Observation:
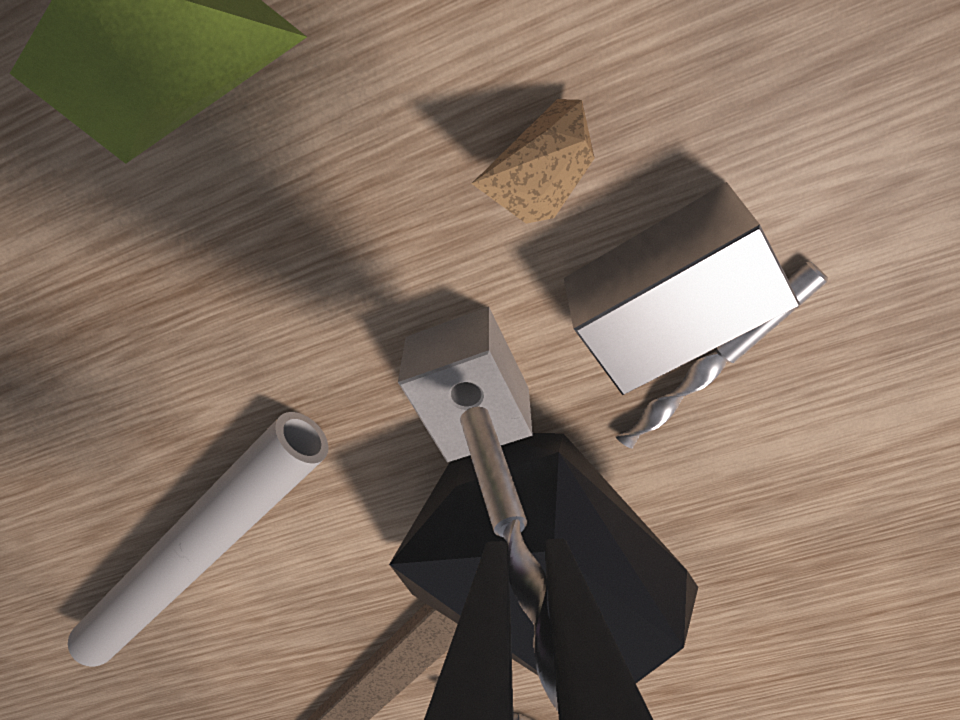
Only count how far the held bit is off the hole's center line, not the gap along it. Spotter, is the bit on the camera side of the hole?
Yes
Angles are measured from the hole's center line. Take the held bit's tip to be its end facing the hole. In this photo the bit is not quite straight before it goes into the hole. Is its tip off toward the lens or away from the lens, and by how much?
Toward the lens, 9.4°
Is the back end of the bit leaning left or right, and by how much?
Right, 15.1°
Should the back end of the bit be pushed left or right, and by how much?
Left, 15.1°
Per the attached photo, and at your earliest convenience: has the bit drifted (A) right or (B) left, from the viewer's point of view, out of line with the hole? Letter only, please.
A
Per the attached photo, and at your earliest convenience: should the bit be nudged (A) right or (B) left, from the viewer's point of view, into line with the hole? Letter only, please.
B
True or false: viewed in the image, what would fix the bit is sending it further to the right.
False
